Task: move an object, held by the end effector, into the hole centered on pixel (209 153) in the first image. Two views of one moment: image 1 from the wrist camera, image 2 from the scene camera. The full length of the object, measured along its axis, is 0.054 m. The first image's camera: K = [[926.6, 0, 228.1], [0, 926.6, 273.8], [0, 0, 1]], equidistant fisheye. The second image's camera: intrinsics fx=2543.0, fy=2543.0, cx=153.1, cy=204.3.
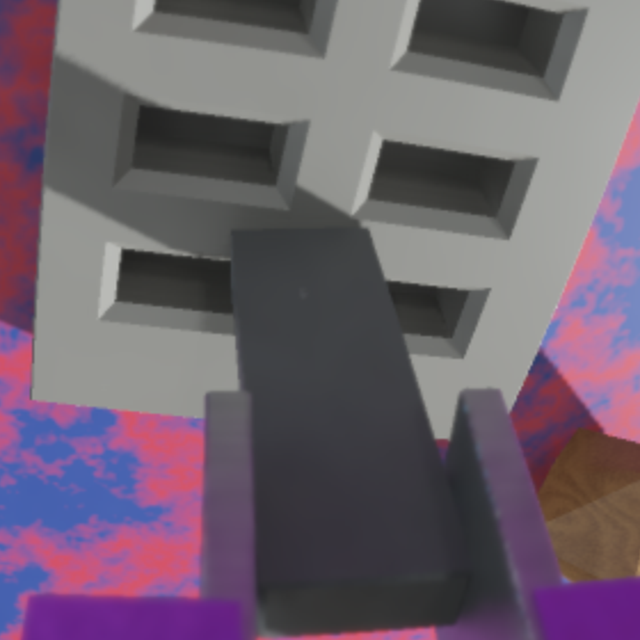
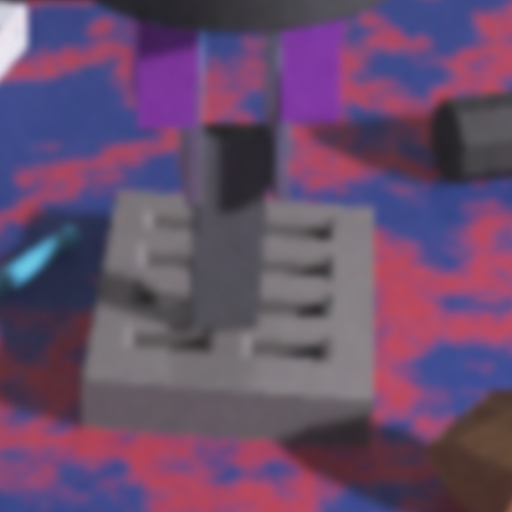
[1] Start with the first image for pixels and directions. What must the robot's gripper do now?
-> Turn the object 10° clockwise, as seen from its tail end. Move the object 9.1 mm to the left and 15.0 mm toward the viewer. Then slide it straight in.

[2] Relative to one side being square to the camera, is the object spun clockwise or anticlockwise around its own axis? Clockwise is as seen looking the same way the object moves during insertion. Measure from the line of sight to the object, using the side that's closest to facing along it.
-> clockwise
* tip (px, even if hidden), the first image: (298, 252)
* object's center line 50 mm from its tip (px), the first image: (358, 575)
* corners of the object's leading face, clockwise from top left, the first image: (234, 231), (363, 228), (359, 273), (234, 276)
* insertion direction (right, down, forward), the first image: [-0.04, -0.56, 0.83]
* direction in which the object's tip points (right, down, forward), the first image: [-0.04, -0.55, 0.84]
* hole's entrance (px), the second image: (174, 294)
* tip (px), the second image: (223, 322)
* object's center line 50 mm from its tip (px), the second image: (233, 142)
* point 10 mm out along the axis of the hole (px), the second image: (175, 260)
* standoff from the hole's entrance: 0.2 mm
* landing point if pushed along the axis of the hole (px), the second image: (223, 322)
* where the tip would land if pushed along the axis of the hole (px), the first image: (298, 251)
